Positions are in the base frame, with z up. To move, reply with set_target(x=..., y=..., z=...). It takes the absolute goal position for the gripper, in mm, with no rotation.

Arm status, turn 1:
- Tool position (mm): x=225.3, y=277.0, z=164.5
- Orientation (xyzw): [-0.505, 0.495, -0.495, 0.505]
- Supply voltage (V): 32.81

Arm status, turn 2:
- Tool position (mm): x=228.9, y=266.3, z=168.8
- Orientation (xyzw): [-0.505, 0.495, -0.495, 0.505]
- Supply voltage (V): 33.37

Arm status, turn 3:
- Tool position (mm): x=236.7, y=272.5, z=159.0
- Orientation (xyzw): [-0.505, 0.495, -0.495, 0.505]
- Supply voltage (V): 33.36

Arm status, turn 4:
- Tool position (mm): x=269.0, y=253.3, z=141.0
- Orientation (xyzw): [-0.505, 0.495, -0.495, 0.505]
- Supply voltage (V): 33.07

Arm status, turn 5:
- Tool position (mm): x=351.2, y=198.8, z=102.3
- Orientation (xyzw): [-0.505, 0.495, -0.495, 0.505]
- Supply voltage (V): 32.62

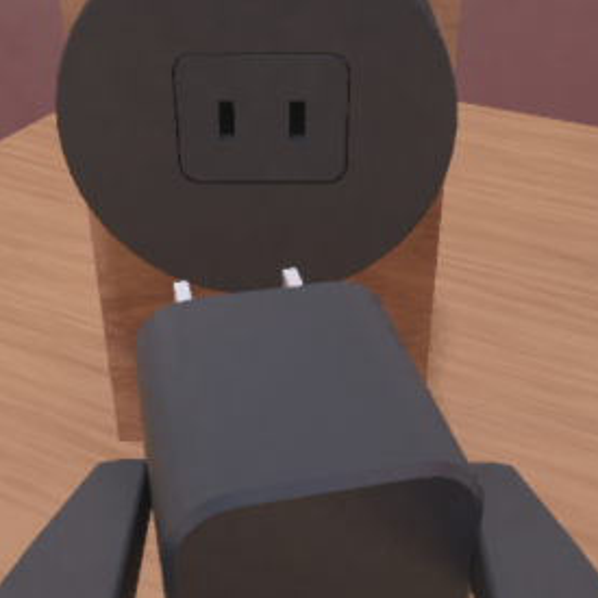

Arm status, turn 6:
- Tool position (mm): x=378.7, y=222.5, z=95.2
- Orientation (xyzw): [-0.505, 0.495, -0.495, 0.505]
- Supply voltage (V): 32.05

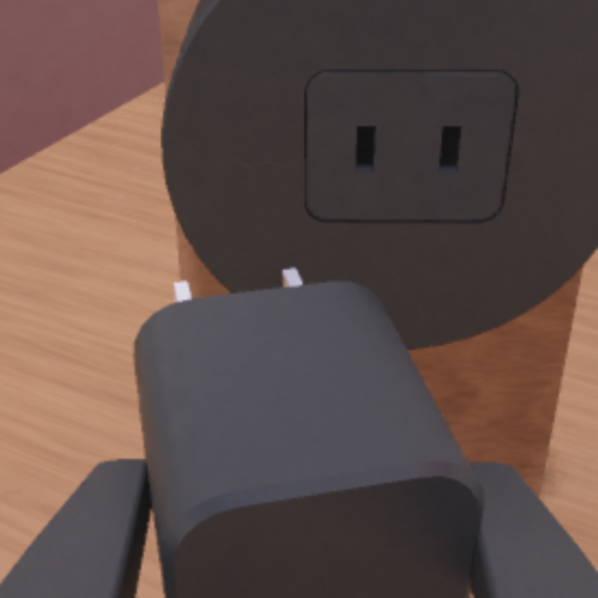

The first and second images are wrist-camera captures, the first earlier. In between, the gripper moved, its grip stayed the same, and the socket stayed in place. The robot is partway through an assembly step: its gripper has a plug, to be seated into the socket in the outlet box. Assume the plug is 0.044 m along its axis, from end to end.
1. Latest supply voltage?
32.05 V

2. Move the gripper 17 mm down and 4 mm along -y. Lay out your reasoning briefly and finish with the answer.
Now at x=378.7, y=222.5, z=95.2
Move by x=0.0, y=-4.0, z=-17.0
x: 378.7 + 0.0 = 378.7
y: 222.5 - 4.0 = 218.5
z: 95.2 - 17.0 = 78.2
Final answer: set_target(x=378.7, y=218.5, z=78.2)

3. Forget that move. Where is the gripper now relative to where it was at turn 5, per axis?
x=27.5, y=23.7, z=-7.1

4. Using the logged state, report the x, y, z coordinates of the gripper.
x=378.7, y=222.5, z=95.2
